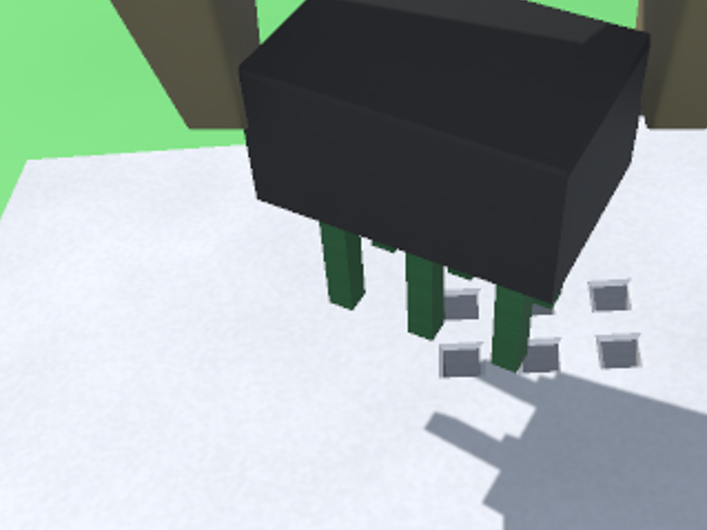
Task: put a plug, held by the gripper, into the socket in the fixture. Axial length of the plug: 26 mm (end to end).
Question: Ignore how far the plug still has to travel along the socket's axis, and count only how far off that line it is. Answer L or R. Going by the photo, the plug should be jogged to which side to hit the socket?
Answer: R
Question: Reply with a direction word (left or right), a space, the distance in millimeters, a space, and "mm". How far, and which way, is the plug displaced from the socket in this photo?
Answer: left 8.7 mm
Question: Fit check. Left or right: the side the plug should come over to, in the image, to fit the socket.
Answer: Right
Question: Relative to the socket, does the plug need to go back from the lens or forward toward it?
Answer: Back from the lens, 6.6 mm.
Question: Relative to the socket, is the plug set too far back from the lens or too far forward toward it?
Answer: Too far forward toward the lens, 6.6 mm.
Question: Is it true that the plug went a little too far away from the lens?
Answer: No
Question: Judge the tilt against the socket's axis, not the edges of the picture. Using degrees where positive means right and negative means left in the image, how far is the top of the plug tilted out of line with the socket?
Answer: 5°
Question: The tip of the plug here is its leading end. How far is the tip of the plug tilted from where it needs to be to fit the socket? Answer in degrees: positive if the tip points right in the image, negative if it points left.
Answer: -5°
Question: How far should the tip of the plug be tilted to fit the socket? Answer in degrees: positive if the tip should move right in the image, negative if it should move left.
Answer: +5°
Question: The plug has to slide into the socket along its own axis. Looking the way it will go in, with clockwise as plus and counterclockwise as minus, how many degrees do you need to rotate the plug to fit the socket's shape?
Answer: -26°
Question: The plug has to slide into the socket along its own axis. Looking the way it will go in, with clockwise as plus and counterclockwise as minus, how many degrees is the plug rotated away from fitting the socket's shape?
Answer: +26°
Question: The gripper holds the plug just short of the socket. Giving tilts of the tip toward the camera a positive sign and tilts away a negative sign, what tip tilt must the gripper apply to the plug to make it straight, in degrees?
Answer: +4°
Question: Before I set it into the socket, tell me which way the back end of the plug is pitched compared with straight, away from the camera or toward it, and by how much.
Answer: Toward the camera by 4°
